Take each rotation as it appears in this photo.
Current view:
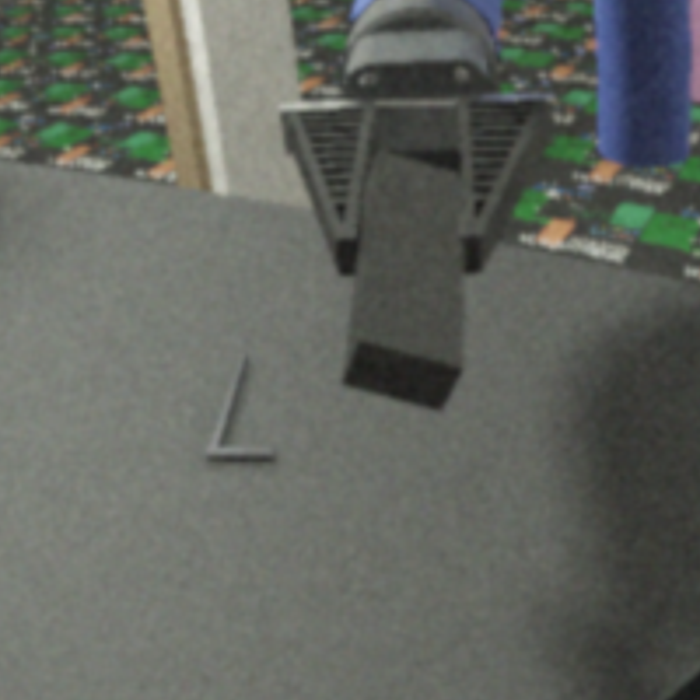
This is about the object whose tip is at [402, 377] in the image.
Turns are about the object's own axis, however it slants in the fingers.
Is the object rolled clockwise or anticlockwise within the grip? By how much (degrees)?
Clockwise, 21 deg
